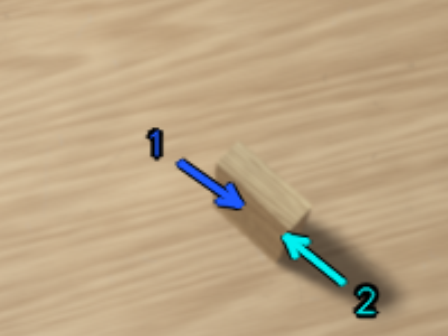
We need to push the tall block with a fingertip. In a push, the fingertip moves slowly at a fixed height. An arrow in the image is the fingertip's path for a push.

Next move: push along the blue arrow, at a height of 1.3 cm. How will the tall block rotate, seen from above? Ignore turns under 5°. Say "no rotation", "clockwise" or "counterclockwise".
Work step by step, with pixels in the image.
The push goes from (181, 163) to (239, 204).
In the image, it goes mostly right.
The center of mass is at (258, 205). Projected to the push's height, it's at (255, 219).
The push's line passes through the center of mass.
Pushing right, through the center of mass, slides it with almost no turn.
Answer: no rotation
